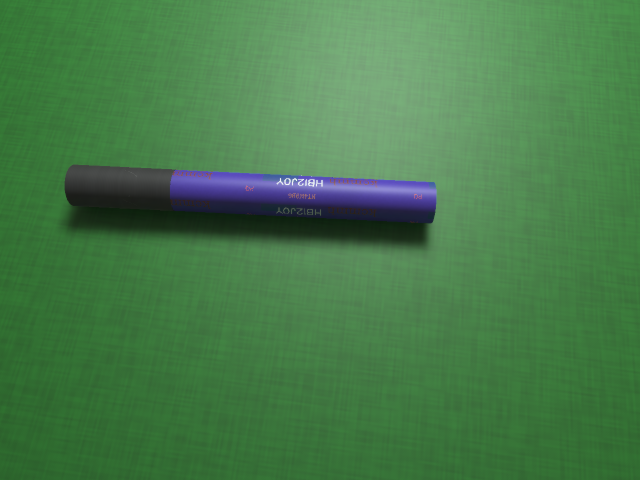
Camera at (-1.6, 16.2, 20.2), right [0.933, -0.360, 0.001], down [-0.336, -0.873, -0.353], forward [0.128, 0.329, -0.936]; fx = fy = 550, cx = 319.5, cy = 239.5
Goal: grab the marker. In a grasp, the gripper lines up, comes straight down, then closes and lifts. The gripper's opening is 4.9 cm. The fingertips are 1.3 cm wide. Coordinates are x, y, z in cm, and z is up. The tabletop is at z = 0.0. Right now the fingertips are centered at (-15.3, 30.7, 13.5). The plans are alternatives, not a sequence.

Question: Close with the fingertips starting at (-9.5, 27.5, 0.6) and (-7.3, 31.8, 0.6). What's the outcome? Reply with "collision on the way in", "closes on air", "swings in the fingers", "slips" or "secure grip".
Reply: closes on air

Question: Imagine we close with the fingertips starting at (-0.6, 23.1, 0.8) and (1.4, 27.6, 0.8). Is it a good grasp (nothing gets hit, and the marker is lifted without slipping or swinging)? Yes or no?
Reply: Yes

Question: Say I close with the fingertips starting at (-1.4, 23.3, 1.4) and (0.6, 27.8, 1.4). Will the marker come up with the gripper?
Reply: No

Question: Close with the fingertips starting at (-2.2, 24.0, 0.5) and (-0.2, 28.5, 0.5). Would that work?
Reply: Yes

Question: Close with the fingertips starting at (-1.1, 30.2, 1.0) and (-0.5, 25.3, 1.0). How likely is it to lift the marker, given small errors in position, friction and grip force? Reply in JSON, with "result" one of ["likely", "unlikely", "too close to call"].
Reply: {"result": "unlikely"}

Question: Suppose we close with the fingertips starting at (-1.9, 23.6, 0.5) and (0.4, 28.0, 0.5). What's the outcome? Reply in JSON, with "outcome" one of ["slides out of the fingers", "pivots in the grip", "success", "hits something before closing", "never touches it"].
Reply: {"outcome": "success"}

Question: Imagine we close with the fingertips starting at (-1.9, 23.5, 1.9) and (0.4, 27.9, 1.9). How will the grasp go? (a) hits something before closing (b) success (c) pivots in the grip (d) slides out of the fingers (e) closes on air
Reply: e

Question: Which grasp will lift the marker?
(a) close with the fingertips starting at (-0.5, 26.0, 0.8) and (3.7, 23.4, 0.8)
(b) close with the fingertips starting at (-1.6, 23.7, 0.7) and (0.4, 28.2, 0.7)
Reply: (b)

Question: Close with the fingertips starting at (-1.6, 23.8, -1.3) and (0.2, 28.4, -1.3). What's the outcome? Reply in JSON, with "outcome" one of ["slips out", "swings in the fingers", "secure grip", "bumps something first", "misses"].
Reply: {"outcome": "bumps something first"}
